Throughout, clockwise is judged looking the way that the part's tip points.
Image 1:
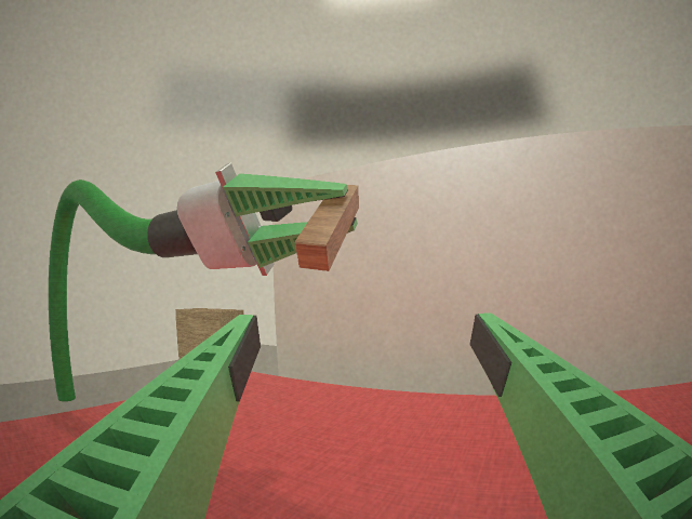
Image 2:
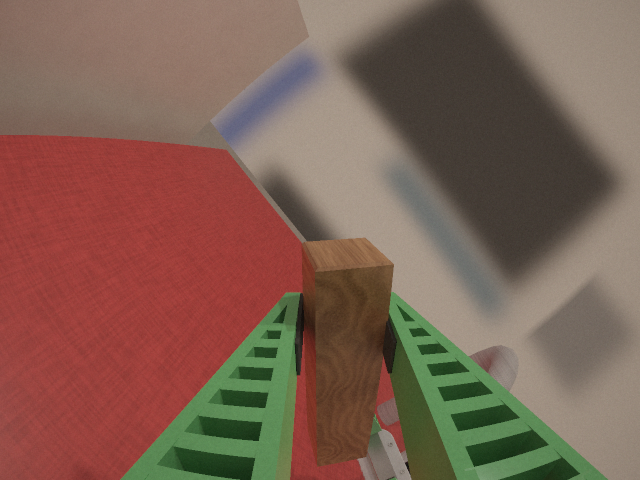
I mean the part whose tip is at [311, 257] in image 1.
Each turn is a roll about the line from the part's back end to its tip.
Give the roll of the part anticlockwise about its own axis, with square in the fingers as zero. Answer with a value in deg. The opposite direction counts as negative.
+12.2
